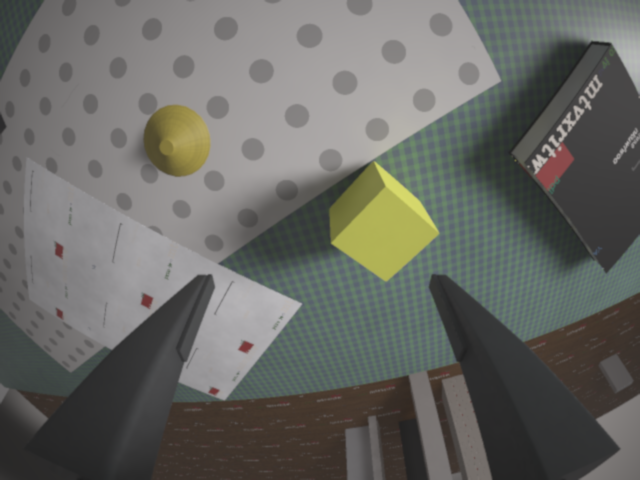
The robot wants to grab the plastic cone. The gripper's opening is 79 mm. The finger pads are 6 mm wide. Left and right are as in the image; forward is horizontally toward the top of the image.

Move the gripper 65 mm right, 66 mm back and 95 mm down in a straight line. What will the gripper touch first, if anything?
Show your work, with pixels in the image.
Path of the gripper's tip: [321, 281] to [411, 270]
Height above the table: 124 mm to 28 mm
Nothing is in the way.
Answer: Nothing
